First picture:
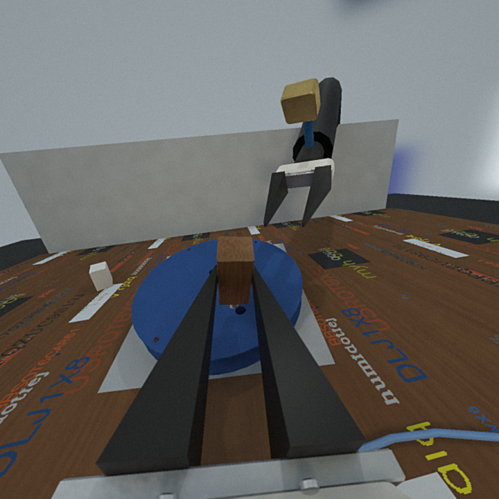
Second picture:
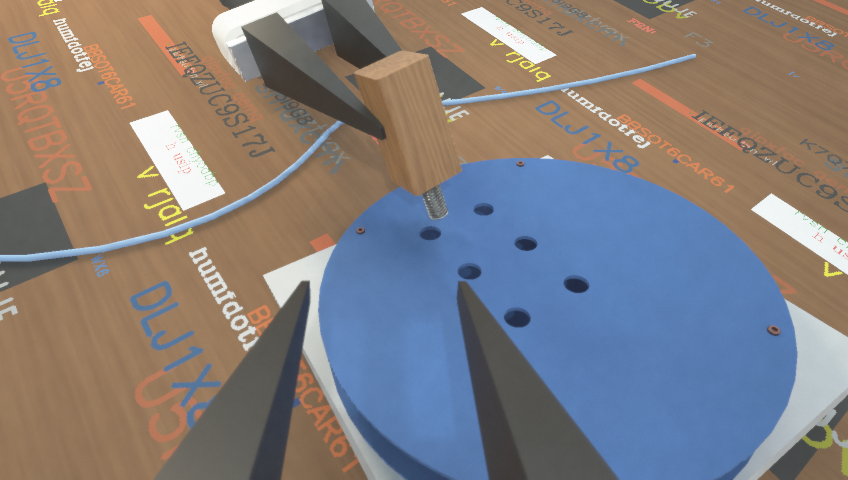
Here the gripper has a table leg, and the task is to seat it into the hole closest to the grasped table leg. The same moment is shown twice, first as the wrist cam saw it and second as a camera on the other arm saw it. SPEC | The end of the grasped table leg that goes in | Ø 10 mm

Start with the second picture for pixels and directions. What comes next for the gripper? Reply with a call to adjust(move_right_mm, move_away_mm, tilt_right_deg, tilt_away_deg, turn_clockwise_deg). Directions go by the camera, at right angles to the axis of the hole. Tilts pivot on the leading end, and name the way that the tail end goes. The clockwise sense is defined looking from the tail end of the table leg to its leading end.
adjust(-4.7, -2.8, 13, -6, 0)
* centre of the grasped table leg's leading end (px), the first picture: (233, 304)
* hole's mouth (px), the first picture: (240, 310)
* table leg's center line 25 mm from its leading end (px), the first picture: (234, 289)
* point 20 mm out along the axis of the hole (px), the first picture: (238, 296)
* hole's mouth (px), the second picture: (430, 233)
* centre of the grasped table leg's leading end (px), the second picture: (438, 214)
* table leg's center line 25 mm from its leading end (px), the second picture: (424, 170)
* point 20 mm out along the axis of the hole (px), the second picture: (428, 200)
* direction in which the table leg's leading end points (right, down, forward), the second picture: [0.28, 0.79, 0.55]
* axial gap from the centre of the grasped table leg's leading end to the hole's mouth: 9 mm
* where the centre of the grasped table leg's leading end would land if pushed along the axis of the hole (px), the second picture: (439, 229)
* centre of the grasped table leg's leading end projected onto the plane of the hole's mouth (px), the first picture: (234, 310)
